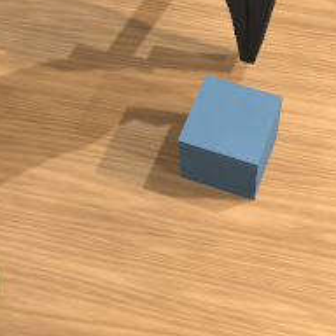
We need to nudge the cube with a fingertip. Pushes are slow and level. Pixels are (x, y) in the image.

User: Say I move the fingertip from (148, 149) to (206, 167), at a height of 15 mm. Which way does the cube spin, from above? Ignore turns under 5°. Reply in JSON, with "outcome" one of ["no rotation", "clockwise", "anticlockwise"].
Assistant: {"outcome": "anticlockwise"}
